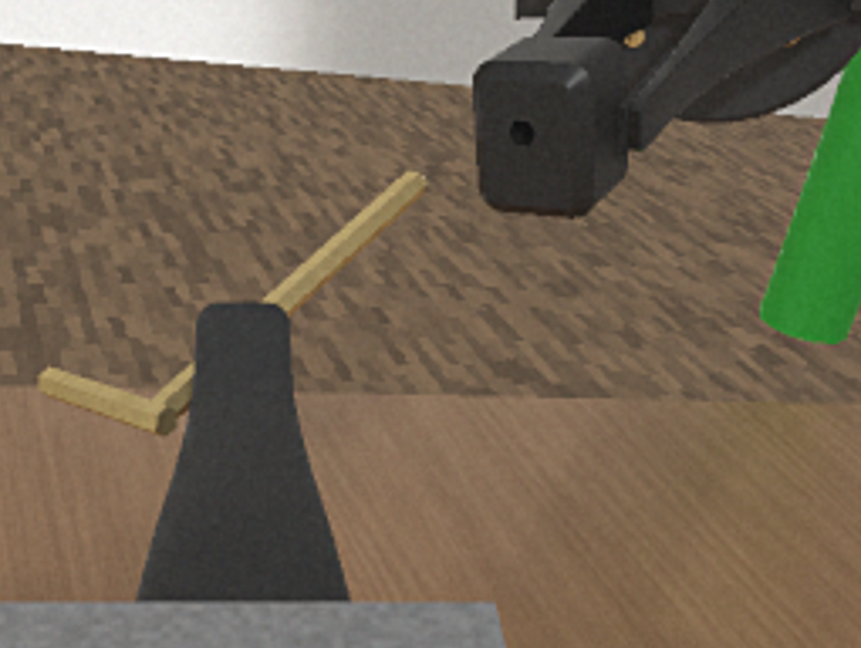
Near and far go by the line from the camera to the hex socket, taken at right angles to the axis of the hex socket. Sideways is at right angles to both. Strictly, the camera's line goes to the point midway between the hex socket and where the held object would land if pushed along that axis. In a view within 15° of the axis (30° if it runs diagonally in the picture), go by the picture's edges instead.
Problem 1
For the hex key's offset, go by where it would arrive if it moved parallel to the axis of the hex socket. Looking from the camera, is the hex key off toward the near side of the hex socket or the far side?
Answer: Far side
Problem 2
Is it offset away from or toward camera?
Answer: Away
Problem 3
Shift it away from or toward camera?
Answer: Toward
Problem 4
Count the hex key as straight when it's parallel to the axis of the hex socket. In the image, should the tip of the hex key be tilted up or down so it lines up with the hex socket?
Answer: down
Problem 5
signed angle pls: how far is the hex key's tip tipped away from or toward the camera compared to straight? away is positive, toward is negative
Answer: -11°
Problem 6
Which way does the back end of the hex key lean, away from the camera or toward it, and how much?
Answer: Away from the camera, 11 degrees.
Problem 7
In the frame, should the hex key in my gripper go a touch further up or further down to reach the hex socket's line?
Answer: down
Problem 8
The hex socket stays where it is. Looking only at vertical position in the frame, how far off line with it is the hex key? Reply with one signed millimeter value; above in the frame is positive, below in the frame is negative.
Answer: +3 mm
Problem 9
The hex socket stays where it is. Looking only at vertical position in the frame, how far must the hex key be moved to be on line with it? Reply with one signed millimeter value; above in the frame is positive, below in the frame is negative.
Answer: -3 mm
